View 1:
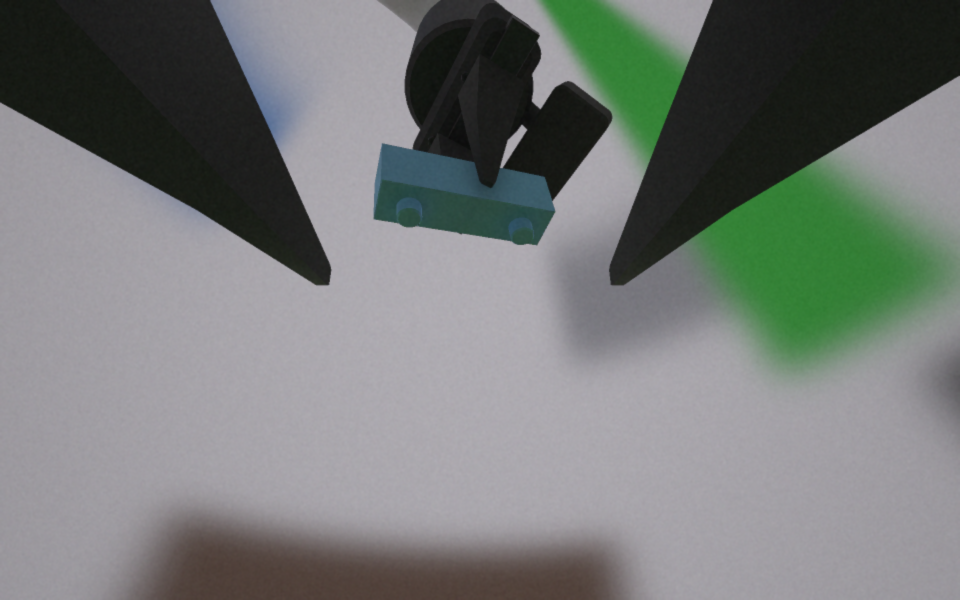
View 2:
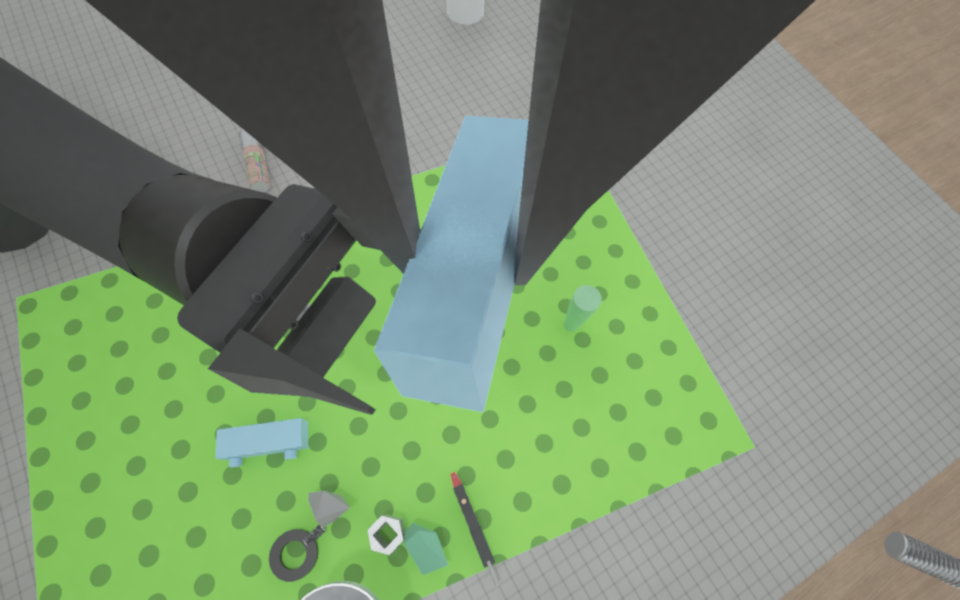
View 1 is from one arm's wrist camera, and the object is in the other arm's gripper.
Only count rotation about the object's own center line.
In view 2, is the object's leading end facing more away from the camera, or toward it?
Away

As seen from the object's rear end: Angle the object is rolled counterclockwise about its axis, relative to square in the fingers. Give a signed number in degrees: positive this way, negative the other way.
-13
